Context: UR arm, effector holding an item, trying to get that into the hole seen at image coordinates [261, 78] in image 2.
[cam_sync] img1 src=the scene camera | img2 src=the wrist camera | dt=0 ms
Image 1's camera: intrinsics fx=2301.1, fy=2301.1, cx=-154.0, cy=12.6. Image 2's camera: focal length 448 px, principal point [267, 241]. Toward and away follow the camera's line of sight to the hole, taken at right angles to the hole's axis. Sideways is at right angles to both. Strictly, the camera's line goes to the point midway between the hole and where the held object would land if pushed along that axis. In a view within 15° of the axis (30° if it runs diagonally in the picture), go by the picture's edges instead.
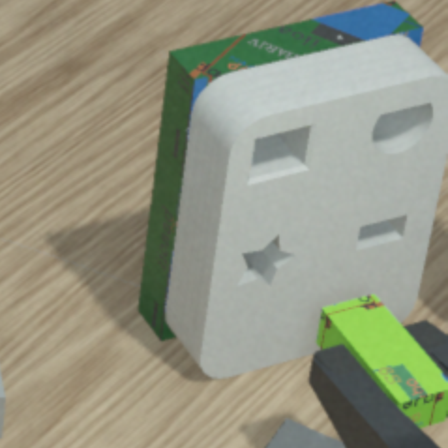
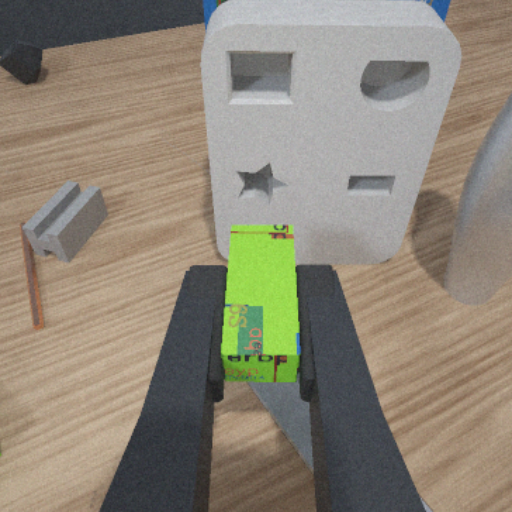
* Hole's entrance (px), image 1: [282, 154]
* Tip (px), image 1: [344, 317]
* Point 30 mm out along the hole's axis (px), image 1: [350, 229]
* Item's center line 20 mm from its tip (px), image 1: [390, 373]
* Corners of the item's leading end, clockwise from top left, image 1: [321, 307], [373, 293], [367, 327], [315, 341]
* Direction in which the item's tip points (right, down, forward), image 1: [-0.36, -0.53, 0.76]
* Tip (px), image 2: [262, 240]
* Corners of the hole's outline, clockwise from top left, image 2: [229, 54], [292, 55], [290, 101], [231, 100]
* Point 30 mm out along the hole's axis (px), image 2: [261, 146]
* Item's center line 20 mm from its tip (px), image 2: [261, 310]
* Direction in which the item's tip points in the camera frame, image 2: [0.00, -0.72, 0.70]
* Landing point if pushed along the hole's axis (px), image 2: [261, 158]
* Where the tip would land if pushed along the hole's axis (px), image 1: [270, 232]
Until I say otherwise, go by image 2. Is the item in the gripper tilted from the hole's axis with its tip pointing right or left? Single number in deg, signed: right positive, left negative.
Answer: 0.8
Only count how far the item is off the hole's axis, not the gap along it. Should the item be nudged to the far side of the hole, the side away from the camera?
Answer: No
